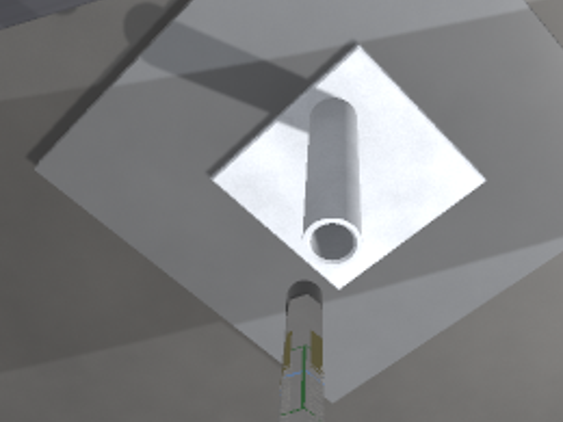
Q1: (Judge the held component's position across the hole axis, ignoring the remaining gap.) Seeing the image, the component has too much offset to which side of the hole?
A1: The left
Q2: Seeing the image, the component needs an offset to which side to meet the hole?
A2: The right
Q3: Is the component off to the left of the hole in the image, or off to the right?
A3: It's off to the left.
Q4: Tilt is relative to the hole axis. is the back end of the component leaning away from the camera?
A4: no
